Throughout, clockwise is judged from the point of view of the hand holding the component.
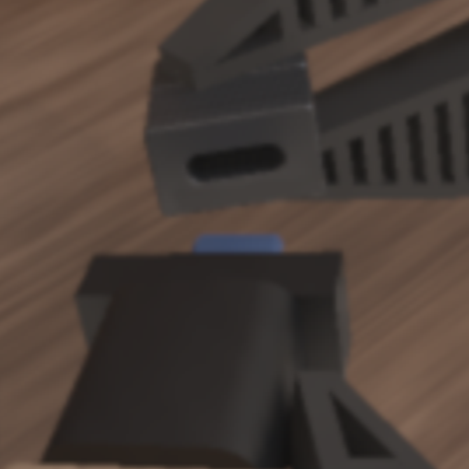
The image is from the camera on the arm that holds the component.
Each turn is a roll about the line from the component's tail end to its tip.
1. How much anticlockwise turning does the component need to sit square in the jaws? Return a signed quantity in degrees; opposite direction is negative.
-12
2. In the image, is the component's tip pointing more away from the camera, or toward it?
Away
